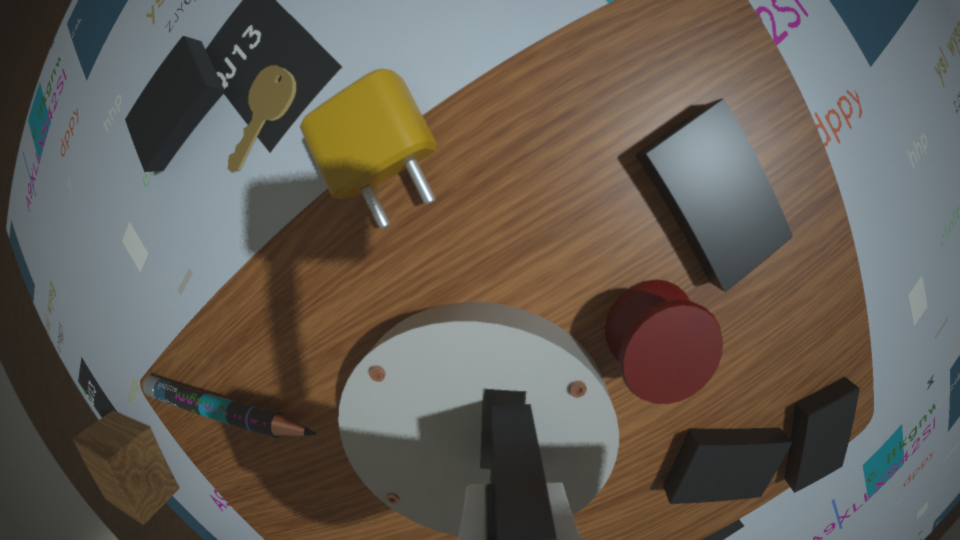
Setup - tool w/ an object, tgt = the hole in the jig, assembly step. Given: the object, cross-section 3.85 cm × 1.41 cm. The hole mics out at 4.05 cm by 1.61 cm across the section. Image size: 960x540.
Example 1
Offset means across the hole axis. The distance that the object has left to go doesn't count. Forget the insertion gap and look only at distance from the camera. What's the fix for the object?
Move it toward the camera.

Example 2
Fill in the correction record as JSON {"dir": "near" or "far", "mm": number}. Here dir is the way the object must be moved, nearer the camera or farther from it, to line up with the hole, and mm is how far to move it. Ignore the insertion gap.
{"dir": "near", "mm": 2.5}

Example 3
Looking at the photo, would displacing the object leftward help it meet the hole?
Yes

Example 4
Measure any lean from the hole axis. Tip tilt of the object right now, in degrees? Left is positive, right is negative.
+6°
